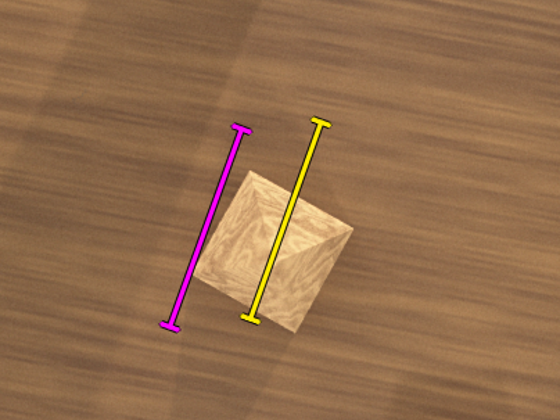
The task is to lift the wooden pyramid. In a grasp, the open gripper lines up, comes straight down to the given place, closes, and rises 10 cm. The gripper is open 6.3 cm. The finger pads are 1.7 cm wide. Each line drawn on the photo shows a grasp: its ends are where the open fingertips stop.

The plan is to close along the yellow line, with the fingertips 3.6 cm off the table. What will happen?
It's held firmly, and lifts cleanly.
